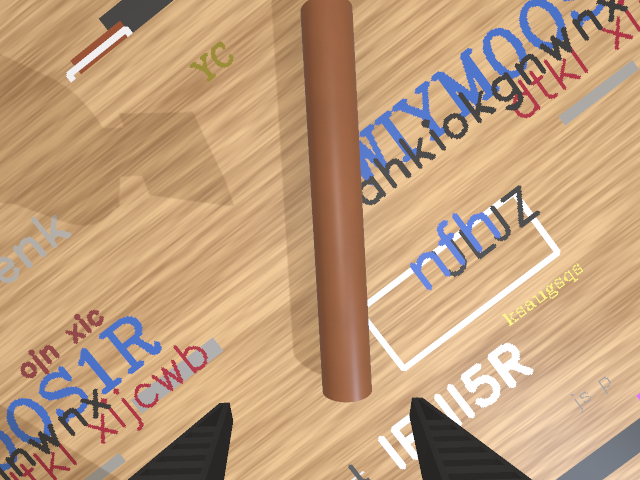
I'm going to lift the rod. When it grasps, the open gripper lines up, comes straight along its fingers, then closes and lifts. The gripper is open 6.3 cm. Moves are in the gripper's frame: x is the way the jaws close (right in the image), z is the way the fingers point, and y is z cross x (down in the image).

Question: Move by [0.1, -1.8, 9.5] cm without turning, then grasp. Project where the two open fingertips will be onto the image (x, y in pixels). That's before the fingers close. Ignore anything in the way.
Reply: [261, 239] and [374, 236]

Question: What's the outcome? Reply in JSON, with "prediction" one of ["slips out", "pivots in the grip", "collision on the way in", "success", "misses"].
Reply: {"prediction": "success"}

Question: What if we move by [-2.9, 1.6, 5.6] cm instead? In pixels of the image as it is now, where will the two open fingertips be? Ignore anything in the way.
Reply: [200, 336] and [324, 333]

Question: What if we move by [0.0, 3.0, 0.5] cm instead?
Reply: [243, 450] and [400, 446]

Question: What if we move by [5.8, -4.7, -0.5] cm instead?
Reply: [412, 312] and [636, 306]

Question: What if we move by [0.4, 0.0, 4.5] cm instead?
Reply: [258, 325] and [395, 322]

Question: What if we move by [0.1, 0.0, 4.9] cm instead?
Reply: [254, 319] and [388, 315]

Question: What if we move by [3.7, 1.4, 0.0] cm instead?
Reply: [337, 434] and [507, 429]

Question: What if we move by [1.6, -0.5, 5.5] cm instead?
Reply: [286, 301] and [417, 297]

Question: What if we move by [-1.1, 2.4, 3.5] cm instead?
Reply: [228, 380] and [364, 376]
